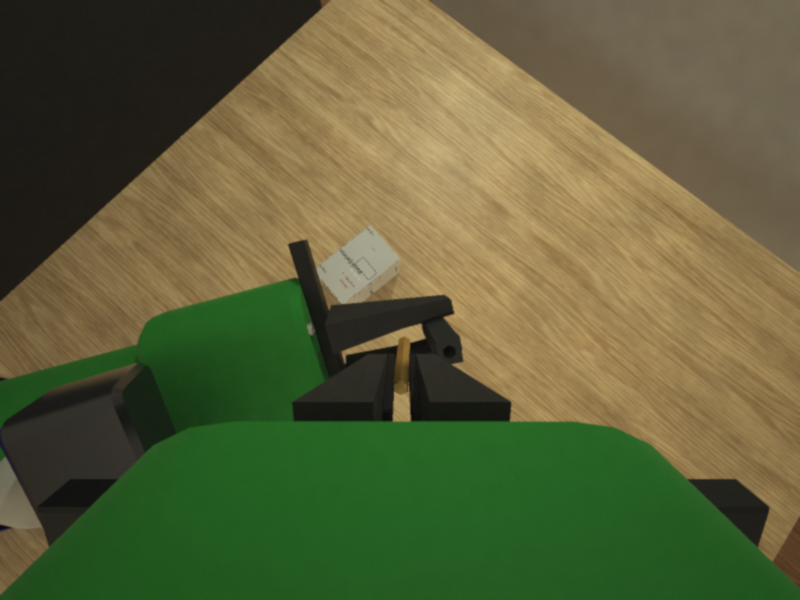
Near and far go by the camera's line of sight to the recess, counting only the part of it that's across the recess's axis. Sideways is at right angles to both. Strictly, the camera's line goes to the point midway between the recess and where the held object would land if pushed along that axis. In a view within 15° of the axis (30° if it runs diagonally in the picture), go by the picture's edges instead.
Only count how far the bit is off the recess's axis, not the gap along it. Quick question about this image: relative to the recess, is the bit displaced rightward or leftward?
It's displaced leftward.
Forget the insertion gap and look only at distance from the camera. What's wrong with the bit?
Too close to the camera.
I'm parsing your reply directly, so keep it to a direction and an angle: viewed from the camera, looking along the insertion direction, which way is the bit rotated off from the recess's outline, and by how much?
clockwise 12°
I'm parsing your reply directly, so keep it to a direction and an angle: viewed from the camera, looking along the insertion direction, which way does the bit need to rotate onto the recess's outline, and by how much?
counterclockwise 12°
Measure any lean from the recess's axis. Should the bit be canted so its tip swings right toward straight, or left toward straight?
Left
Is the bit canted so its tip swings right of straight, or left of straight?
Right
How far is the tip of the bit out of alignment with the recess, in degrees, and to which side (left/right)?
8 degrees, right
